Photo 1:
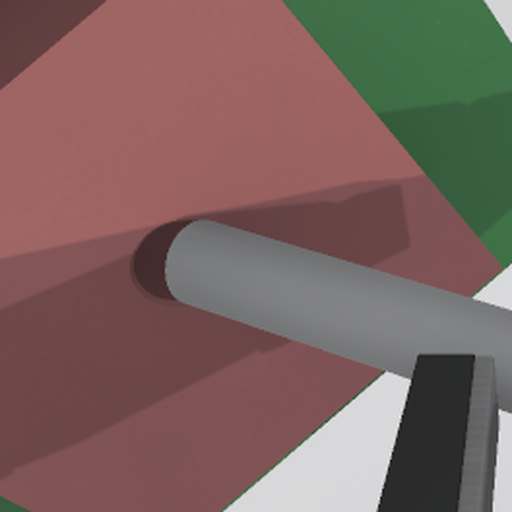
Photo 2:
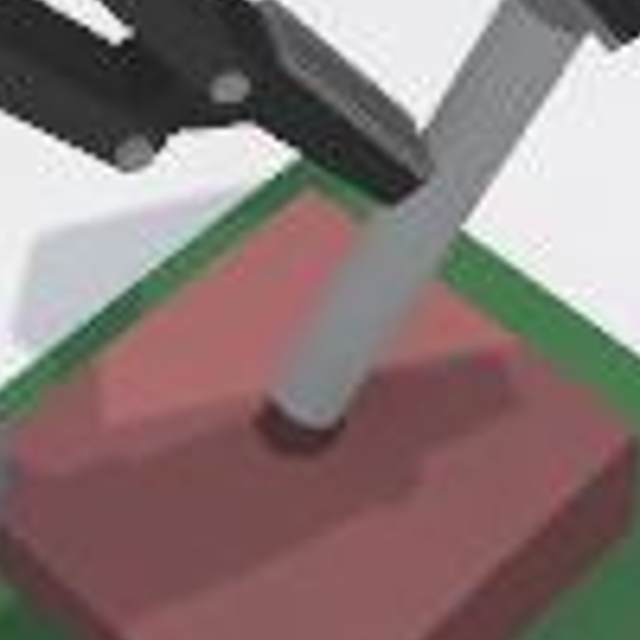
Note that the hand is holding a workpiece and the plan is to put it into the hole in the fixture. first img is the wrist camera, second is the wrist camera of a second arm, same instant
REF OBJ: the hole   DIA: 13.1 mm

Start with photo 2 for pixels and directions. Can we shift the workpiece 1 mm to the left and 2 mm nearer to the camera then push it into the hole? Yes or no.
No. Tilt the workpiece's back end 31° to the left and 7° nearer to the camera, pivoting on its leading end. Then make that move, and push it straight in.
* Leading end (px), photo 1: (198, 262)
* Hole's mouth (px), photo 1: (182, 263)
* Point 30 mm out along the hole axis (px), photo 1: (247, 384)
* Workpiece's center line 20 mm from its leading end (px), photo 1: (310, 297)
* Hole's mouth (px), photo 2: (300, 420)
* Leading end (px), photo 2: (306, 397)
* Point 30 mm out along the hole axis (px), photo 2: (279, 306)
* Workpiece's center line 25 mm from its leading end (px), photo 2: (374, 288)
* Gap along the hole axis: 3 mm
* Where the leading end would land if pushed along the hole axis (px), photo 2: (308, 409)
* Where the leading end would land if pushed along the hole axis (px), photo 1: (191, 250)
